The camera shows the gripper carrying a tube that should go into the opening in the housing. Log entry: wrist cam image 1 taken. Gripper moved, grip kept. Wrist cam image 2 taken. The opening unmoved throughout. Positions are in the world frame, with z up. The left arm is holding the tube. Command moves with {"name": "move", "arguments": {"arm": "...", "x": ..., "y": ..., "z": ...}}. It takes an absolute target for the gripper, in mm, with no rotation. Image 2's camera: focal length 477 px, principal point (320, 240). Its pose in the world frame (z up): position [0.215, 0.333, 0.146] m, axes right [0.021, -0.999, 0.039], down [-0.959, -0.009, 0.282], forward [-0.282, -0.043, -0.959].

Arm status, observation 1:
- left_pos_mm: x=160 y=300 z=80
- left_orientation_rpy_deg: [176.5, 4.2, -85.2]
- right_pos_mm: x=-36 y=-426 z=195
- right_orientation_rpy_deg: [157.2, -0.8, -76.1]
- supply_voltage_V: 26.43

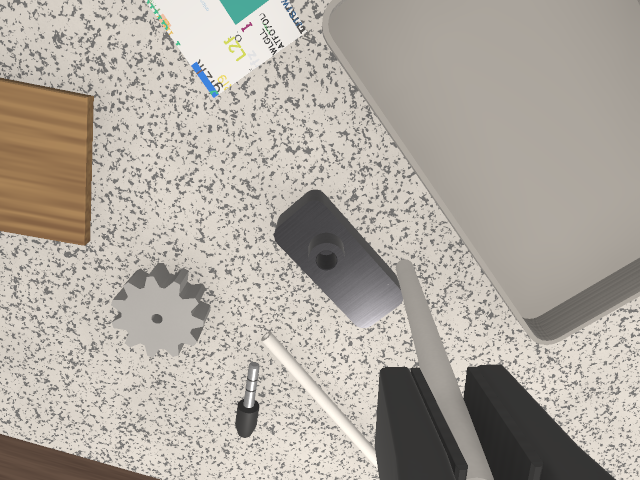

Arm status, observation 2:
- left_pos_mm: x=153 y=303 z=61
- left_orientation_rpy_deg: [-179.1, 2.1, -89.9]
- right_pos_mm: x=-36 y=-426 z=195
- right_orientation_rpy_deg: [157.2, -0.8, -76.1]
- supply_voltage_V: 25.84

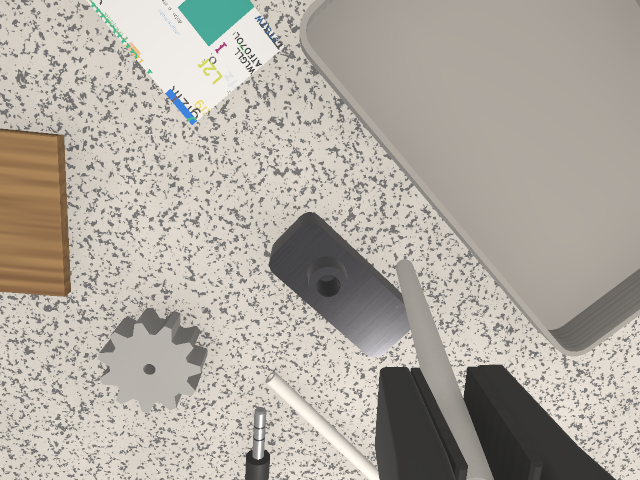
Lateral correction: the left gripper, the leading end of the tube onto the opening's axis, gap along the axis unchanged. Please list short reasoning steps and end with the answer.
Now at x=153 y=303 z=61
Move by x=-9 y=32 z=0
x: 153 - 9 = 144
y: 303 + 32 = 335
z: 61 + 0 = 61
=> {"name": "move", "arguments": {"arm": "left", "x": 144, "y": 335, "z": 61}}
